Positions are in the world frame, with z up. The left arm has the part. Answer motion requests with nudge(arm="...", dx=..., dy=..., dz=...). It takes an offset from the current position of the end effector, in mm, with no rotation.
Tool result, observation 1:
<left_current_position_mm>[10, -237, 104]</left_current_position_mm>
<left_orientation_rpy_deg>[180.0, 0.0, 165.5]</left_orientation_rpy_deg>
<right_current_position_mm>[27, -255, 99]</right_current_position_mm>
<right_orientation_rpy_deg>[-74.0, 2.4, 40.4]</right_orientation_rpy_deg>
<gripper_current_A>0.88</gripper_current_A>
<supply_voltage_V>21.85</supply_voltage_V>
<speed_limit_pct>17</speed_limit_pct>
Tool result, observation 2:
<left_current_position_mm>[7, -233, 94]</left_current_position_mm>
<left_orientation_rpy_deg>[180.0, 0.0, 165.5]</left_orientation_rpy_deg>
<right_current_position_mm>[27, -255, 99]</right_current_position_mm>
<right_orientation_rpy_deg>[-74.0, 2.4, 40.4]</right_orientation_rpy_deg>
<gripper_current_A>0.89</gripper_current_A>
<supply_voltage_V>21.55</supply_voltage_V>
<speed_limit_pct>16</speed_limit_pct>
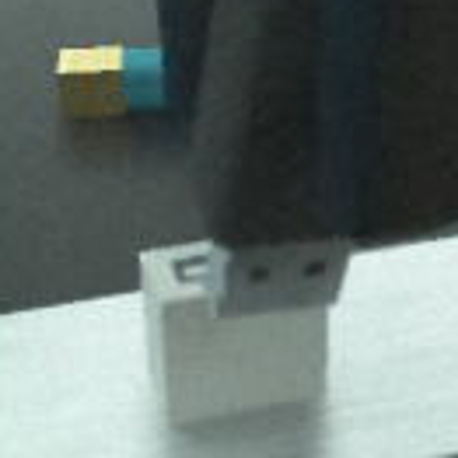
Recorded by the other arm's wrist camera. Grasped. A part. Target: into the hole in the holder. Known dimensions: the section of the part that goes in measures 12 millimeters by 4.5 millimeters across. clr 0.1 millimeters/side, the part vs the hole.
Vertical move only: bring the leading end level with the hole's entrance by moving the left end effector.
nudge(arm="left", dx=0, dy=0, dz=-2)
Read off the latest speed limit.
16%
